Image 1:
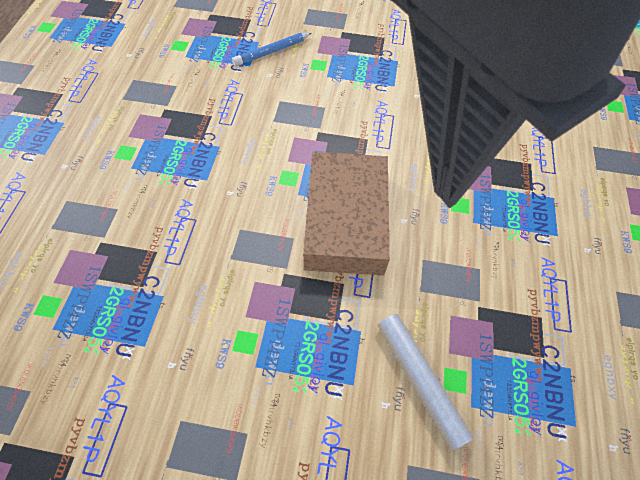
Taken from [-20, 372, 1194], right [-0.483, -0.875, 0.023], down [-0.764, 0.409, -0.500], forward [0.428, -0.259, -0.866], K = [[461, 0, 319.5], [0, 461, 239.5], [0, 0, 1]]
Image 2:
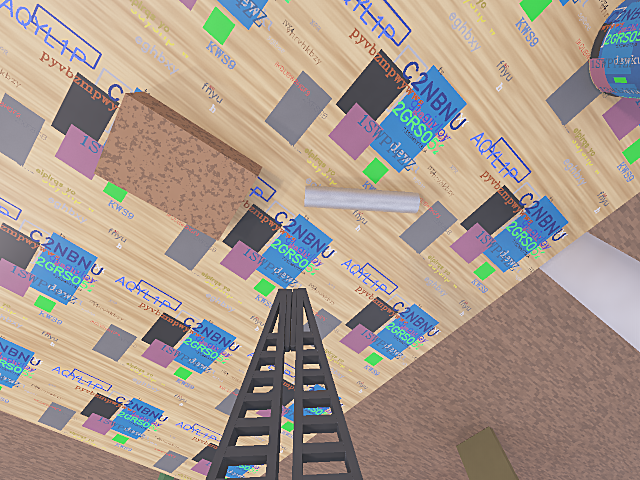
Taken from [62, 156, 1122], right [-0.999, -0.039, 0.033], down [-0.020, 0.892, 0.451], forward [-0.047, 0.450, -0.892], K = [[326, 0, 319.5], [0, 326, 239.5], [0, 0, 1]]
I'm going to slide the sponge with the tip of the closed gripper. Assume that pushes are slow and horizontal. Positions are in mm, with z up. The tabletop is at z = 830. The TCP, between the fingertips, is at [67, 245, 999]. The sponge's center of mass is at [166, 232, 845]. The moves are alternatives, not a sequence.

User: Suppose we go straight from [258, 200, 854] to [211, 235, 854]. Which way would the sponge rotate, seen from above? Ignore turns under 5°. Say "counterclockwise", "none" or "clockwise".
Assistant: counterclockwise

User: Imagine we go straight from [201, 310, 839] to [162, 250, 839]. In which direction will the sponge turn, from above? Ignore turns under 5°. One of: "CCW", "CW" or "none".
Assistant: CCW

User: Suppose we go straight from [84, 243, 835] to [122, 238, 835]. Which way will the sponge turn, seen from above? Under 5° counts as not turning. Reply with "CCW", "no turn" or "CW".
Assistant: no turn

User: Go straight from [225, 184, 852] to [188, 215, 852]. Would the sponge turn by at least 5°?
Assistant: No

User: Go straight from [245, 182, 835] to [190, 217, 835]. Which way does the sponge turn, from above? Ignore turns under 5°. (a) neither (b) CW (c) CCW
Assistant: a

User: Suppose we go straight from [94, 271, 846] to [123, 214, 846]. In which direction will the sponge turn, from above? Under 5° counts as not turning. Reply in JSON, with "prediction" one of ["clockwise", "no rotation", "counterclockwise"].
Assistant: {"prediction": "counterclockwise"}

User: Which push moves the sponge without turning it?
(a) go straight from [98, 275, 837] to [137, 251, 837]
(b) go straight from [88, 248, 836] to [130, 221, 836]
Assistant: (a)

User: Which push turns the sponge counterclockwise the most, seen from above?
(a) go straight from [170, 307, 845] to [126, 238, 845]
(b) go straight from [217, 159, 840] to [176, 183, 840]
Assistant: (a)
